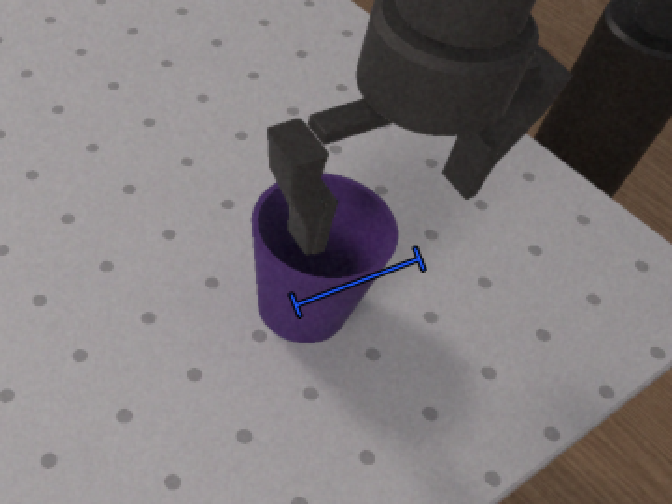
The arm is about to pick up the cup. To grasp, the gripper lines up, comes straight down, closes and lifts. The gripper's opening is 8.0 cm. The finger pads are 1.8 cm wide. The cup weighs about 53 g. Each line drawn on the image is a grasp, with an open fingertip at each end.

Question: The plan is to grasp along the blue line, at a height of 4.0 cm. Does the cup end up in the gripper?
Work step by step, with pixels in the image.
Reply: Open fingertips: (295, 305) and (419, 258)
Way in: a finger hits the cup at (308, 274).
Answer: No.
